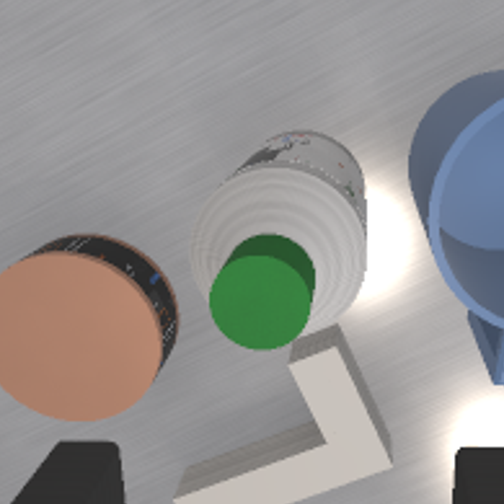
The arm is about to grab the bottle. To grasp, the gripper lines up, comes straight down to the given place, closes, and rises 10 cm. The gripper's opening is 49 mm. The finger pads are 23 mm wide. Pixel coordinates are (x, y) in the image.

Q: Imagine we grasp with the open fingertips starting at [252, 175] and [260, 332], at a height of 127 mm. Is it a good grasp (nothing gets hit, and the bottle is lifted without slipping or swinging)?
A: Yes
